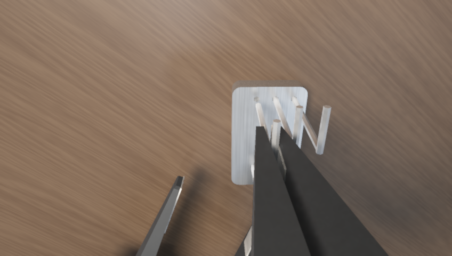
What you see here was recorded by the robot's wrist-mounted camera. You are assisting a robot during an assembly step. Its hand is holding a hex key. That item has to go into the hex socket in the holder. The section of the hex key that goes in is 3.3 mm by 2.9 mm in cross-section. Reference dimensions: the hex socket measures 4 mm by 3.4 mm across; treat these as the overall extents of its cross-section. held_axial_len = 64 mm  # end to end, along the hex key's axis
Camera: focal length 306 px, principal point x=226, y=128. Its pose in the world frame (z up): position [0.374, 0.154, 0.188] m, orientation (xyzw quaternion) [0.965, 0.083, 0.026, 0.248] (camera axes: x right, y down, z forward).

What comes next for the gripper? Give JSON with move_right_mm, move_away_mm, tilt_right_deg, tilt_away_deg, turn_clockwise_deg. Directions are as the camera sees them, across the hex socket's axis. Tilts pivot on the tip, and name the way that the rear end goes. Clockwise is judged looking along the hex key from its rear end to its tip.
{"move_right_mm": -0.1, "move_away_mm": -0.1, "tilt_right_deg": 0, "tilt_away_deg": 0, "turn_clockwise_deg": 0}
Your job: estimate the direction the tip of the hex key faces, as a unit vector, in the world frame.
[0.00, 0.00, -1.00]
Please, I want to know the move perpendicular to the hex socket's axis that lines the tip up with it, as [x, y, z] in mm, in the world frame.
[-0.2, 0.1, 0.0]
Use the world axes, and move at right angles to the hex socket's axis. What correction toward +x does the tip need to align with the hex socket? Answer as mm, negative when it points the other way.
0
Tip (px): x=258, y=105
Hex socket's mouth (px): x=256, y=99
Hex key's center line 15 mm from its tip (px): x=260, y=116
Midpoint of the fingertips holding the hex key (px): x=267, y=139
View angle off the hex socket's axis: 24°
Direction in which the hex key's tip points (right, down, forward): [-0.01, -0.48, 0.88]
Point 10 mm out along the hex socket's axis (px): x=258, y=105
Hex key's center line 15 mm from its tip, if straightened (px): x=260, y=116
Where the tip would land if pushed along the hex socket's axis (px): x=256, y=99
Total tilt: 0°
